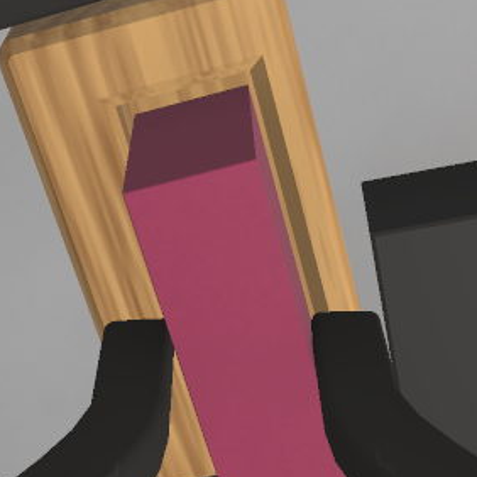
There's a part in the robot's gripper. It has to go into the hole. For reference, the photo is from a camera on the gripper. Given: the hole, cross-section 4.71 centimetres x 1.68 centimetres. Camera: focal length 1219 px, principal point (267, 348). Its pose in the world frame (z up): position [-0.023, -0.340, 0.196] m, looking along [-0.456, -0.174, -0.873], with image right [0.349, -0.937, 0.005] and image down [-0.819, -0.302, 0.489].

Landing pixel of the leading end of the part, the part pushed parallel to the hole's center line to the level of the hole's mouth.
(239, 259)
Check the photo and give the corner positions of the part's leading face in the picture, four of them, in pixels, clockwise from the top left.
(134, 114), (247, 84), (331, 396), (232, 420)
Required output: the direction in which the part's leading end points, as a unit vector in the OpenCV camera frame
[-0.05, -0.48, 0.88]
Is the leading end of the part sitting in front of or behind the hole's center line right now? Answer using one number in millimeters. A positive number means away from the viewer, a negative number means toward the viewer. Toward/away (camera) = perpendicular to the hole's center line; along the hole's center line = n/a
-1.2
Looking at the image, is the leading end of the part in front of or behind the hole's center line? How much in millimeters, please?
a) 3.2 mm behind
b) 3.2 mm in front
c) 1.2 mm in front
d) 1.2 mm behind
c
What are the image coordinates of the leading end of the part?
(239, 264)
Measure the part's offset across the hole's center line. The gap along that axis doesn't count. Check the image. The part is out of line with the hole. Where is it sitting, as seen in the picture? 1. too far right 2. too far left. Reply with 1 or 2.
1
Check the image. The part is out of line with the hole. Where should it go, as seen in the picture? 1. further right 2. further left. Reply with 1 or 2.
2
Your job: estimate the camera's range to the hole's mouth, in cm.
15.6 cm
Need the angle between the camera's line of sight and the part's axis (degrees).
25
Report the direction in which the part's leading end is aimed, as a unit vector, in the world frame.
[-0.03, 0.03, -1.00]
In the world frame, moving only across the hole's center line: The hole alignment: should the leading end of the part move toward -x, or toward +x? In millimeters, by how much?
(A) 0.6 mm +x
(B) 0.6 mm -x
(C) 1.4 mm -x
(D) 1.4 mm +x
C
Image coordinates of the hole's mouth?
(233, 267)
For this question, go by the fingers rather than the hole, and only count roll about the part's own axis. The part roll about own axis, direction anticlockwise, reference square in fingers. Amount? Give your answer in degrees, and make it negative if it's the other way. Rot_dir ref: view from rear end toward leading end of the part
+13
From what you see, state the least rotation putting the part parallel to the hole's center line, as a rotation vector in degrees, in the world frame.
[0, 0, 0]
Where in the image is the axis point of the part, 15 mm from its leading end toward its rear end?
(242, 318)
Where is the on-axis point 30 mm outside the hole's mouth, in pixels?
(239, 386)
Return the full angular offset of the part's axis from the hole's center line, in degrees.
0
